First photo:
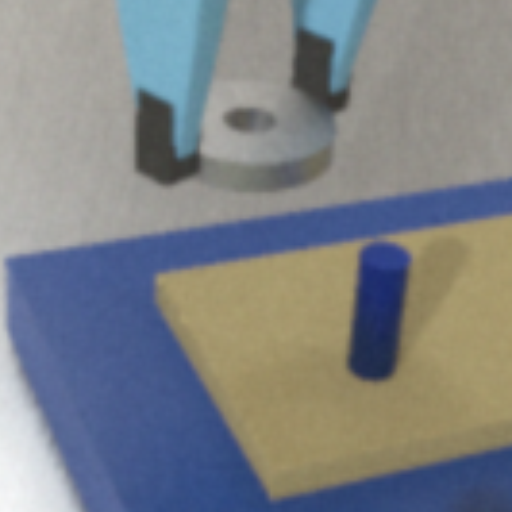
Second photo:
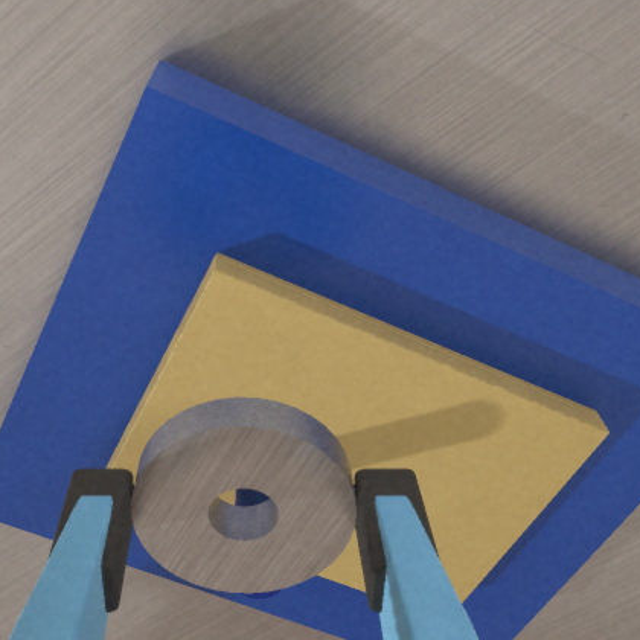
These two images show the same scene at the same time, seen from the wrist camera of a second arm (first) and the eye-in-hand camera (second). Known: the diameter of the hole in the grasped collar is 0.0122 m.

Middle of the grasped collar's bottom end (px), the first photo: (247, 149)
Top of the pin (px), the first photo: (385, 255)
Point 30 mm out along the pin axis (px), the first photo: (400, 132)
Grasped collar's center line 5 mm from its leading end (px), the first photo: (249, 129)
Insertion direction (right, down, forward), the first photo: [-0.08, 0.84, 0.54]
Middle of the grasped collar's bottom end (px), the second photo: (244, 481)
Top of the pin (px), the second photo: (258, 580)
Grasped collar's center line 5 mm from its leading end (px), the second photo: (243, 503)
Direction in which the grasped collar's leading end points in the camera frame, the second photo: [0.02, -0.40, 0.92]
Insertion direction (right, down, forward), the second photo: [0.02, -0.40, 0.92]
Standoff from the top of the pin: 10.5 mm
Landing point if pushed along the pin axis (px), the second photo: (245, 439)
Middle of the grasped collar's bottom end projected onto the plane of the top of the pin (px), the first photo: (245, 189)

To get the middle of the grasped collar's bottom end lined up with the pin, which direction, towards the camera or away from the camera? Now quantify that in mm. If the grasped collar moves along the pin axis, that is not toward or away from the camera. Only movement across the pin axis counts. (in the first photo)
Towards, 22.1 mm

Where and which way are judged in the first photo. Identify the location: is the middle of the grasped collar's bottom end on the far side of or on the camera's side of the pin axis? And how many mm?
Far side, 22.1 mm

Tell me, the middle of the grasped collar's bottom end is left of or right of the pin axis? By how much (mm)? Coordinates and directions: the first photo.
Left, 32.2 mm

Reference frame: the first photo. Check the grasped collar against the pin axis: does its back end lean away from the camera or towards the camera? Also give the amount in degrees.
0 deg

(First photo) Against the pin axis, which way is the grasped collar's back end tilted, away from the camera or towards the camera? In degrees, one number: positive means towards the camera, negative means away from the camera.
0

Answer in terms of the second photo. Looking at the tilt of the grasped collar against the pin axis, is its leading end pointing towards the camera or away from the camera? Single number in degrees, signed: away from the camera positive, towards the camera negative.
0
